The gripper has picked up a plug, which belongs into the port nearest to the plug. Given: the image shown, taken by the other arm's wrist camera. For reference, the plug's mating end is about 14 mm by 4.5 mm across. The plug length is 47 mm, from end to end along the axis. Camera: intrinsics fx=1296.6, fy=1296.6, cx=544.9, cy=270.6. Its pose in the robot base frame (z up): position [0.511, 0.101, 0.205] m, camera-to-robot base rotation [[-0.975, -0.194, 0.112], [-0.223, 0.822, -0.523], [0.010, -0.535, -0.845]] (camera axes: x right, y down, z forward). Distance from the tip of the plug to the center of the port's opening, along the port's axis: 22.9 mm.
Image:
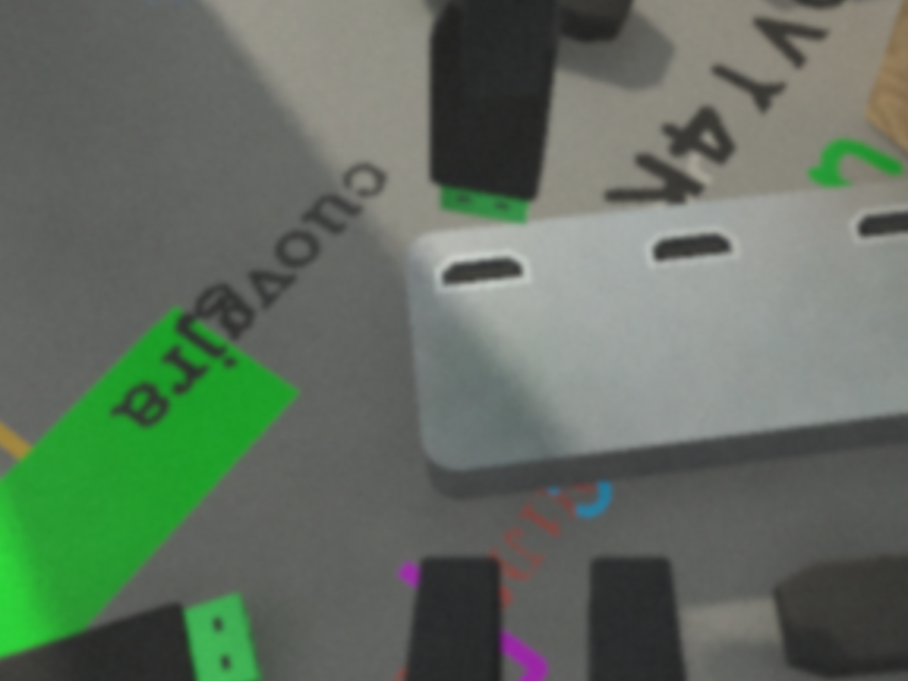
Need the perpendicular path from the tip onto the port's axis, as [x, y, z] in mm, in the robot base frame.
[1.7, -2.1, 0.0]
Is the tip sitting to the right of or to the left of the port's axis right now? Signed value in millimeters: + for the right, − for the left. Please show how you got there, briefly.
Tip at [484, 206], port at [482, 270]
Gap along the axis ≈ 22.9 mm
Pushed straight in, it lands at [488, 282]
Its miss has a component of 6.0 px to the right
Scale that way ≈ 5.71 px/mm
Offset = 6.0 / 5.71 = 1.1 mm
Final answer: 1.1
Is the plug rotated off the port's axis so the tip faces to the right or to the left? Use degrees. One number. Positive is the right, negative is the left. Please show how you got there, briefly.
Tip at [484, 206]
20 mm back along its center line: [489, 128]
If it were straight, that would be at [480, 128]
The difference has a component of 9.1 px to the right
At about 6.81 px/mm, that's 9.1 / 6.81 = 1.3 mm
Its rear end leans asin(1.3 / 20) = 4° that way, so its tip points to the left
Final answer: -4
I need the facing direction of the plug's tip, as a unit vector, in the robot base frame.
[0.06, 0.02, -1.00]
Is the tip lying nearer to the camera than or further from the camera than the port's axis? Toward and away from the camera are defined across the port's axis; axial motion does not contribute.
Nearer
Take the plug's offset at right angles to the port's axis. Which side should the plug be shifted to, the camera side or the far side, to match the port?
The far side, 2.5 mm.
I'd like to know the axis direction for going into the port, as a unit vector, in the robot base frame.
[0.00, 0.00, -1.00]
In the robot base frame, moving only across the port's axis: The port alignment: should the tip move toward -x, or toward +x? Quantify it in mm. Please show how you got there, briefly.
Move to the right ≈ -1.1 mm, along [-0.96, -0.29, 0.00]
Move further from the camera ≈ 2.5 mm, along [0.29, -0.96, 0.00]
x: -1.1 × -0.96 + 2.5 × 0.29 = 1.8 mm
Final answer: 1.8 mm +x
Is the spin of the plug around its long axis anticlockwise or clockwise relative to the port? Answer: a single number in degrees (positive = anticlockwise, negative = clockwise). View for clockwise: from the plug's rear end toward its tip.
-18
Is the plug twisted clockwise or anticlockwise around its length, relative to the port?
Clockwise
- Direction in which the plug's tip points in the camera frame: [-0.08, 0.54, 0.84]
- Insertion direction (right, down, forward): [-0.01, 0.53, 0.84]
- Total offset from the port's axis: 2.7 mm
